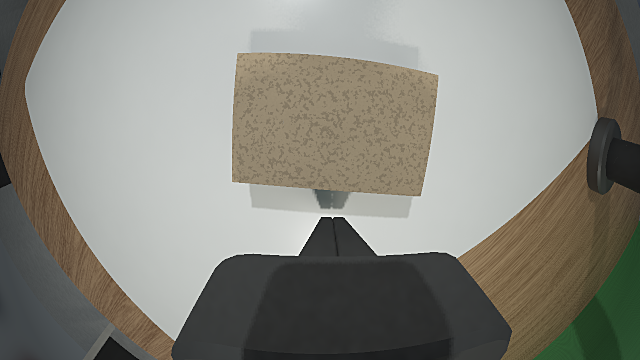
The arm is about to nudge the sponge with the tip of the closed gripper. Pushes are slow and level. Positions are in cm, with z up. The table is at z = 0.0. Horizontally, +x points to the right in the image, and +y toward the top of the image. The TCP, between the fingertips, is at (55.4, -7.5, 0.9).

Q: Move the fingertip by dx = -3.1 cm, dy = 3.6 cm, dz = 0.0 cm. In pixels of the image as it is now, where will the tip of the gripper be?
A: (275, 161)

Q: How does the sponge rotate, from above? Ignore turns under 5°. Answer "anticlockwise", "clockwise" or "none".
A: clockwise

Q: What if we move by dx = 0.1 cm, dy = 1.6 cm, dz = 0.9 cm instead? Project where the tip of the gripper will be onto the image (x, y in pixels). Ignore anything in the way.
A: (336, 201)

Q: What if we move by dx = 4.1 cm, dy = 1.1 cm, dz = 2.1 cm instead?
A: (414, 217)

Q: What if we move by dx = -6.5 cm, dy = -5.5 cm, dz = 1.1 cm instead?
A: (236, 297)
